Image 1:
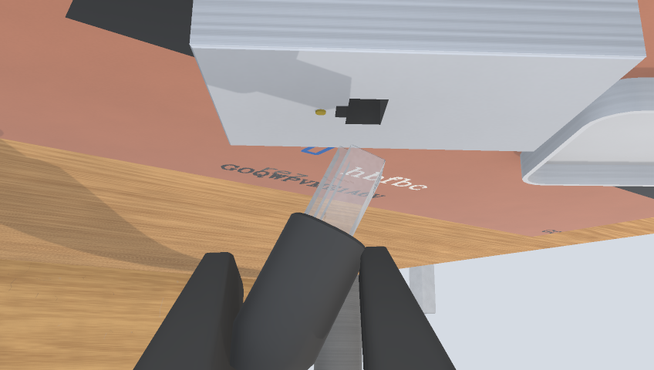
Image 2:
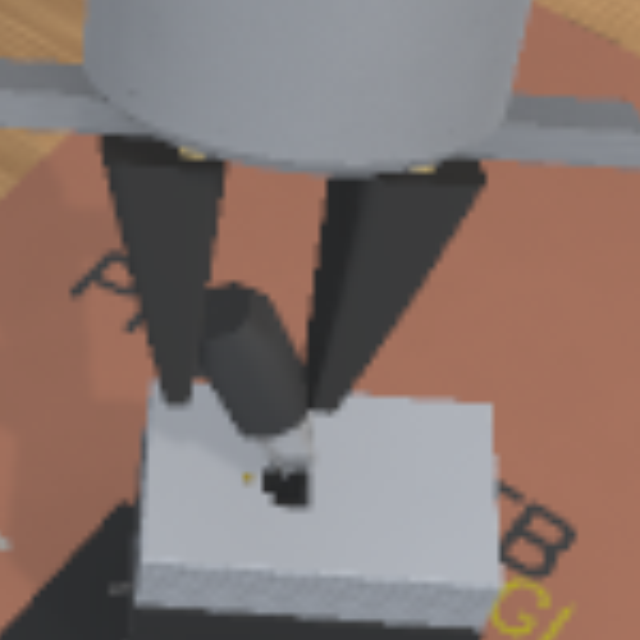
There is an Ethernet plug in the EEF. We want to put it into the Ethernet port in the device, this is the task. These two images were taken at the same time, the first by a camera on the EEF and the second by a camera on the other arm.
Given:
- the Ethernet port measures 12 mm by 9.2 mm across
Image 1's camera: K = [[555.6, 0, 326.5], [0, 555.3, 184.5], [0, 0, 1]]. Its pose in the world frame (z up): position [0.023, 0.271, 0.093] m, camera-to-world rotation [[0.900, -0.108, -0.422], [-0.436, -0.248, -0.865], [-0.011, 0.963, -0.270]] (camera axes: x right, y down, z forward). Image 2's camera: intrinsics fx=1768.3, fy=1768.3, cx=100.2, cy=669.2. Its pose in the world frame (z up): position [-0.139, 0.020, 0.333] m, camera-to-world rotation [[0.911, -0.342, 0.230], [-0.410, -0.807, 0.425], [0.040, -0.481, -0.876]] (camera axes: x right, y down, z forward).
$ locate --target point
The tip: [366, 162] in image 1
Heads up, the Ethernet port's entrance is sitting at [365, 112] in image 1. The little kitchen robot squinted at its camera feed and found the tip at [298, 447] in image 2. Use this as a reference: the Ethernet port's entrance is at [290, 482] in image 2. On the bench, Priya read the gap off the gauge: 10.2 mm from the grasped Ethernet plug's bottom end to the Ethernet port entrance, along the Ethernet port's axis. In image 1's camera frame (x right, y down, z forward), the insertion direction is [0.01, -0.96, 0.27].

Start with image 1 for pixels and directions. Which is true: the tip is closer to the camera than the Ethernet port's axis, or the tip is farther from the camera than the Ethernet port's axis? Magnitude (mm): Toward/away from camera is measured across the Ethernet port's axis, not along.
Closer, 0.8 mm
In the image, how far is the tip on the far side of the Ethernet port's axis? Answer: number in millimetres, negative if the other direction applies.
-0.8
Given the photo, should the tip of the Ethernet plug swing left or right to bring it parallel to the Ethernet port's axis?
Left
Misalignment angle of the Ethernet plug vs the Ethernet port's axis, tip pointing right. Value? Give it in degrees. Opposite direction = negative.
26
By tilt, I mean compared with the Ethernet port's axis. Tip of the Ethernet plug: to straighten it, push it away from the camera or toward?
Toward
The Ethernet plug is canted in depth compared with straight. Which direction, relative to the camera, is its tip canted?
Away from the camera
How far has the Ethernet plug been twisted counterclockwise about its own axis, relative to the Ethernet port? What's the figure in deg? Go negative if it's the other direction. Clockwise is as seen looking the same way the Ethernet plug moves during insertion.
3
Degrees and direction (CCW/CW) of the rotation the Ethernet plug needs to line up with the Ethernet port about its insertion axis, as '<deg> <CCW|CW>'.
3 CW
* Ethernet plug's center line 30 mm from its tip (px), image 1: [290, 312]
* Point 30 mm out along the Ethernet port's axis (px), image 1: [367, 271]
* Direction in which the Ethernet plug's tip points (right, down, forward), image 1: [0.45, -0.85, 0.26]
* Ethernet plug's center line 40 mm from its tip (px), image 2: [225, 315]
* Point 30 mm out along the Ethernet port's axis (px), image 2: [313, 386]
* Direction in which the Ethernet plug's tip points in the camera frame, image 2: [0.40, 0.47, 0.79]
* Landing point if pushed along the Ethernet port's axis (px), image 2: [291, 478]
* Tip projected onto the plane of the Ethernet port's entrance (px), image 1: [366, 110]
